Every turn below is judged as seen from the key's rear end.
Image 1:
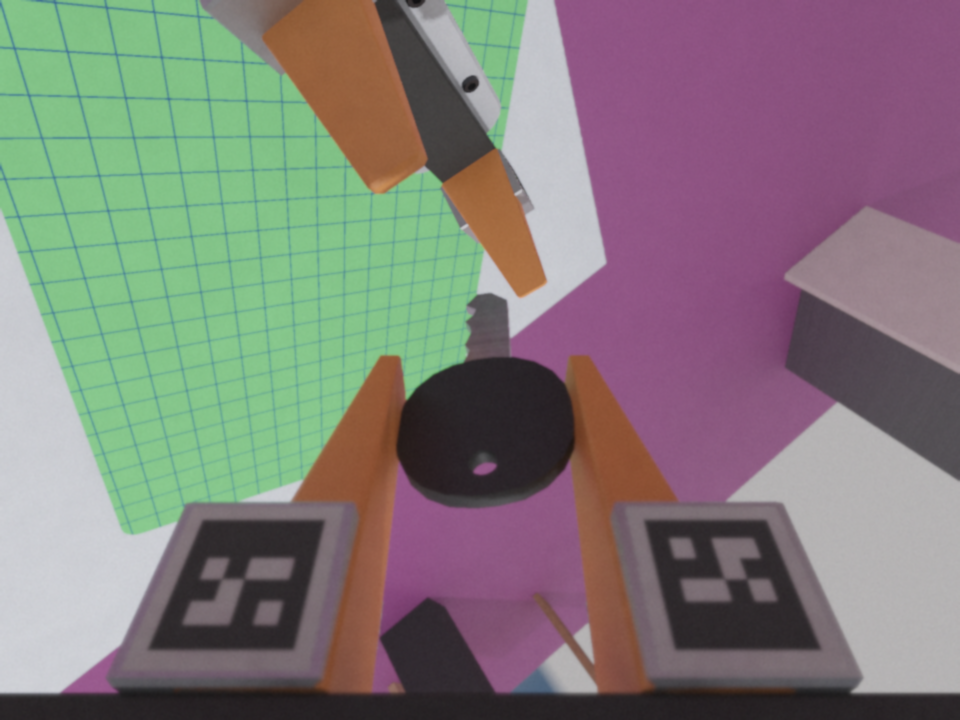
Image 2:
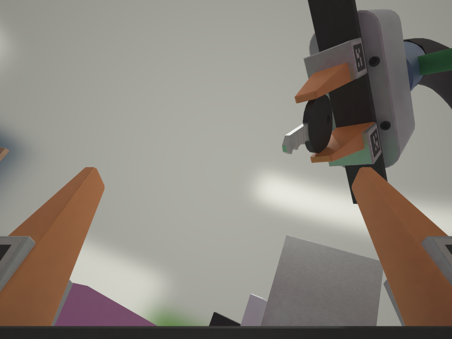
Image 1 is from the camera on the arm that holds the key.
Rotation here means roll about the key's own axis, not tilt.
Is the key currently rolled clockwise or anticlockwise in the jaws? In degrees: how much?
Anticlockwise, 10 deg
